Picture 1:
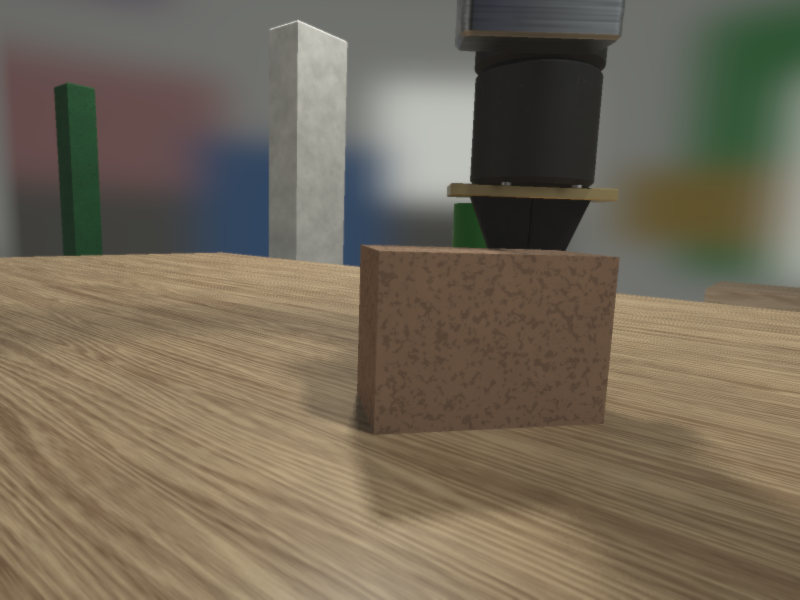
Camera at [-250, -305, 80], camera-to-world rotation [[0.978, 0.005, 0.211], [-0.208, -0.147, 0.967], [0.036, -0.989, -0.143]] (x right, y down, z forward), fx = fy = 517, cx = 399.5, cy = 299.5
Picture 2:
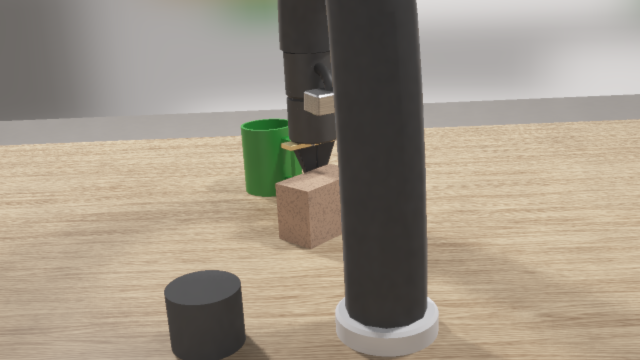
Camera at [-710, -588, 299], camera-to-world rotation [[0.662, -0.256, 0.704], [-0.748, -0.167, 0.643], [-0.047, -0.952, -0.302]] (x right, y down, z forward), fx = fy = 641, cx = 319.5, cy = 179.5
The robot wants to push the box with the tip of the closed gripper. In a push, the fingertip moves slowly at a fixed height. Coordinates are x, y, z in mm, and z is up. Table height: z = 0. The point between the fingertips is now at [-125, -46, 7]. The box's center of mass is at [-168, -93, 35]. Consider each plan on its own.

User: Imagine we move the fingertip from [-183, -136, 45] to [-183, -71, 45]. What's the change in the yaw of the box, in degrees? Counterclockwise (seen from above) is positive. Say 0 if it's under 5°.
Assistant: -45

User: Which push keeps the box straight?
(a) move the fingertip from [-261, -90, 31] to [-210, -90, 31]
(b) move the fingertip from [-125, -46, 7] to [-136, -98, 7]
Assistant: (a)

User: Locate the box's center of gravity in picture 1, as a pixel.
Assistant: [476, 330]

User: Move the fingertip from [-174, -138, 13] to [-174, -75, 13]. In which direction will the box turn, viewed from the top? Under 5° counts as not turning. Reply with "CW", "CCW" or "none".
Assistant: CW

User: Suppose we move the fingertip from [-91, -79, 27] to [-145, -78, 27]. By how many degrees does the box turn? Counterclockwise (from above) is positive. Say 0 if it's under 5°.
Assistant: 15

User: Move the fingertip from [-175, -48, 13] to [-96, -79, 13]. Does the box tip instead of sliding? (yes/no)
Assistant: no
